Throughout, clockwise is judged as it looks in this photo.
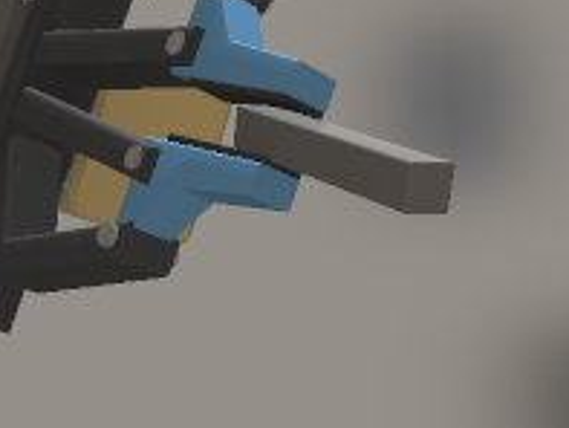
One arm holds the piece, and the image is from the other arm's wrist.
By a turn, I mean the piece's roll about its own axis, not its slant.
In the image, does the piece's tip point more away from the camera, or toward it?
Toward

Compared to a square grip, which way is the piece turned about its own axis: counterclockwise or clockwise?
Counterclockwise
